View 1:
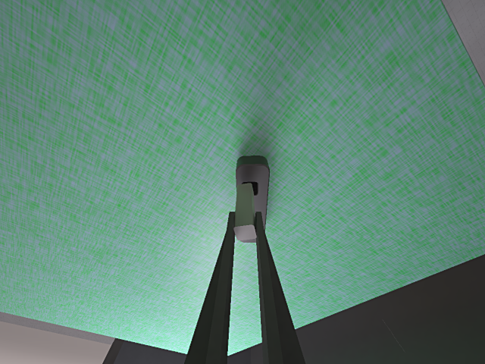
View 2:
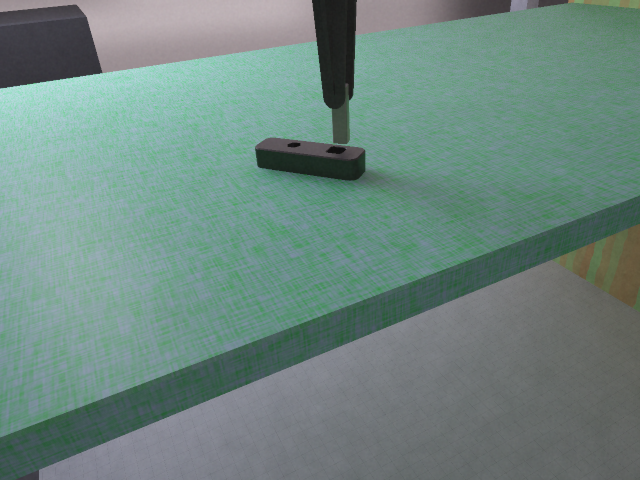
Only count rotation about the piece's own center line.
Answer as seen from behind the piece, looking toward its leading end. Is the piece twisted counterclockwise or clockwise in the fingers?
Counterclockwise

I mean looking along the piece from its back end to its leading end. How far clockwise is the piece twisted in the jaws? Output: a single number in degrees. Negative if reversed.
-10

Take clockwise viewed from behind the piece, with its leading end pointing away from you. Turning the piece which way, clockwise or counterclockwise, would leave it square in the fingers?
Clockwise

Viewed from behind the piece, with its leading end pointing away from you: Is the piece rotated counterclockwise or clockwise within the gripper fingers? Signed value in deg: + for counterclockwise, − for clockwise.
10
